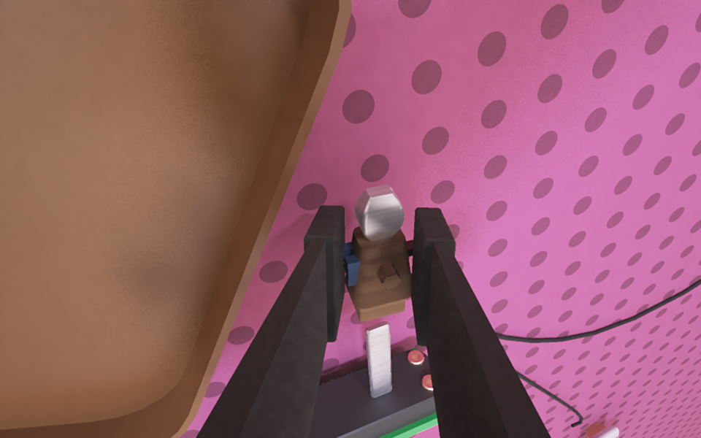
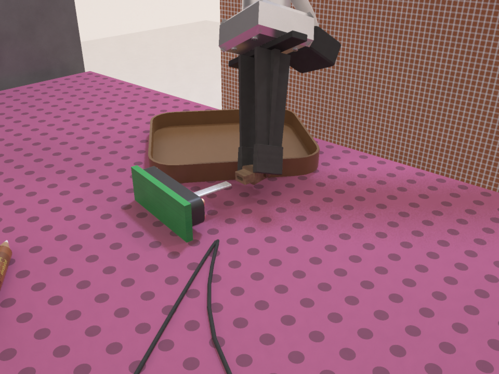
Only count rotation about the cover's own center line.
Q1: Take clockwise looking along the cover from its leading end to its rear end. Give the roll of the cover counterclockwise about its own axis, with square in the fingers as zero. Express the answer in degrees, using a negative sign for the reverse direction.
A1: -20
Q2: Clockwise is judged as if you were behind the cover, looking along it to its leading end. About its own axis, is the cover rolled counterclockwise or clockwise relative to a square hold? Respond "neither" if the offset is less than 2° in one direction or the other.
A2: Counterclockwise
